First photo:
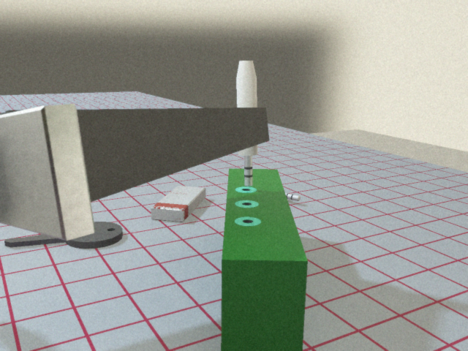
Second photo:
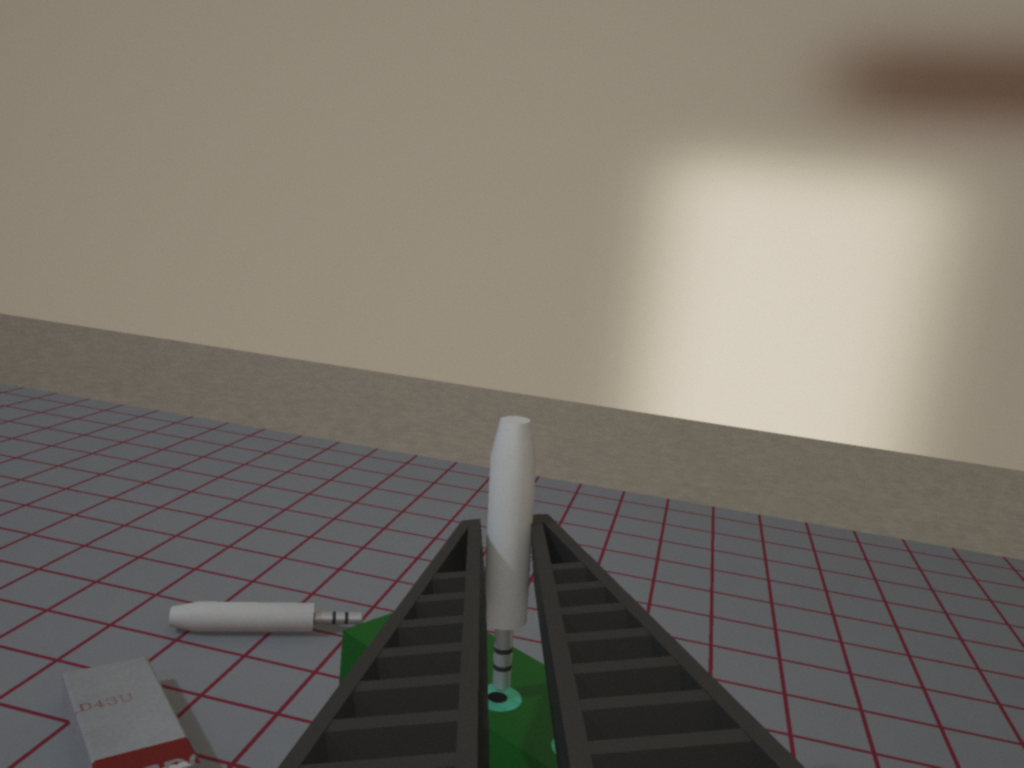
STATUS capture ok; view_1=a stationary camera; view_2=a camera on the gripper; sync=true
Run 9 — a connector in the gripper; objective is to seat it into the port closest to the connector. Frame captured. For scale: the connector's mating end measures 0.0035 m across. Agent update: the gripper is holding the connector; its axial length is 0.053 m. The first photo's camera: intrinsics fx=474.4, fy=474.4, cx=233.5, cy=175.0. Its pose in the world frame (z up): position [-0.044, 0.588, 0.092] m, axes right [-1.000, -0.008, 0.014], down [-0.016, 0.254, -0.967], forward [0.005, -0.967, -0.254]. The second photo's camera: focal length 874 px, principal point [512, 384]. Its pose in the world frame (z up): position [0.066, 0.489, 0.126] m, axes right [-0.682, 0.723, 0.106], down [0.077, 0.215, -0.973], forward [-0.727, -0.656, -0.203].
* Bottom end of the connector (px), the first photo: [248, 186]
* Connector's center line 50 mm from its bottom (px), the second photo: [514, 433]
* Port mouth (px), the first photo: [246, 189]
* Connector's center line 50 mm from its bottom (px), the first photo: [246, 67]
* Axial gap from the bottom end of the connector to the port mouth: 2 mm
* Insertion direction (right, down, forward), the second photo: [-0.11, 0.97, 0.20]
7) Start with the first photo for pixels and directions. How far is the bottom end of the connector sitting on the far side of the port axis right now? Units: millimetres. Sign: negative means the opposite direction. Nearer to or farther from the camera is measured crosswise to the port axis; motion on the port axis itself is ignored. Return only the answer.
0
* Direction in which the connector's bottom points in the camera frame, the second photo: [-0.05, 0.98, 0.21]
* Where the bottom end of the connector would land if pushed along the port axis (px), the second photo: [500, 694]
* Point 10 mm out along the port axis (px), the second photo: [503, 649]
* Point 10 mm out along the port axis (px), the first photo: [246, 167]
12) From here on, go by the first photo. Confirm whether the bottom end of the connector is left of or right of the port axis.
Right
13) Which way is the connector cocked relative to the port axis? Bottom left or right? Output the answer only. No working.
Right
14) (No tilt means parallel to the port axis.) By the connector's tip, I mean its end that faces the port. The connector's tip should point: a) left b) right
a
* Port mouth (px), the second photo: [497, 697]
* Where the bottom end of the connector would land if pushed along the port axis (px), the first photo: [248, 189]
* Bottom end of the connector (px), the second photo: [501, 687]
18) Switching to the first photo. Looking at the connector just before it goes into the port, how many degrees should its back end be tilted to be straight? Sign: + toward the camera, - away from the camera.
+2.1°
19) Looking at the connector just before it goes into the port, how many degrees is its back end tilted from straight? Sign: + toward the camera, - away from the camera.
-2.1°
